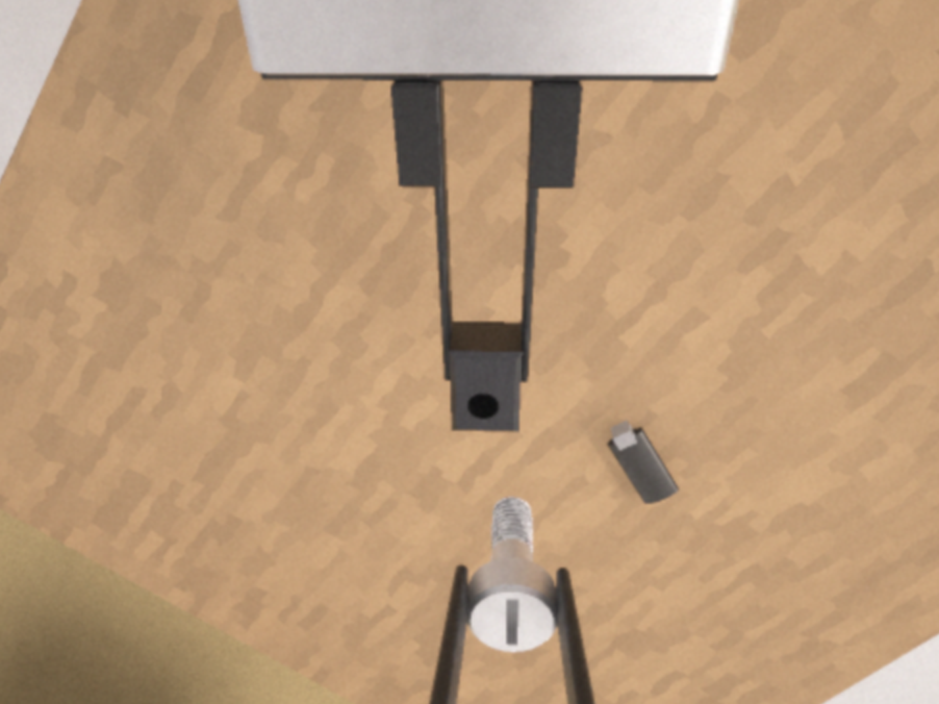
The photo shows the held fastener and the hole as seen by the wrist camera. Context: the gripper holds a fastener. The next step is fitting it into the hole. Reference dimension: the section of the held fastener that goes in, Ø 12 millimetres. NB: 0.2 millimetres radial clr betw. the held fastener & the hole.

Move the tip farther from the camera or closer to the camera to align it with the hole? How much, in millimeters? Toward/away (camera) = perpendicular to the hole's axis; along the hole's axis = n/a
farther, 2 mm
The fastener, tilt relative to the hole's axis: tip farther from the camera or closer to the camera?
farther
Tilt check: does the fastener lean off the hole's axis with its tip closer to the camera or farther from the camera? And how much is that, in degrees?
farther, 5°
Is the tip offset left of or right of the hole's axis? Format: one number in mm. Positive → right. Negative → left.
10
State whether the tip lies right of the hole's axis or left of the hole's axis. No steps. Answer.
right
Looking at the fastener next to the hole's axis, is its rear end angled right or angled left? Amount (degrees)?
left, 1°
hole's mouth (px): x=483, y=406
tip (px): x=512, y=511
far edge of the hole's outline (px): x=483, y=419
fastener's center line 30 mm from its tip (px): x=512, y=592
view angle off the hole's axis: 37°
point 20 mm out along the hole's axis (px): x=481, y=440
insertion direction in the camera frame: [0.04, -0.45, 0.89]
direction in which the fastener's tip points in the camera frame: [0.05, -0.38, 0.92]
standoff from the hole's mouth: 55 mm
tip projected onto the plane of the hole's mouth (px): x=510, y=401
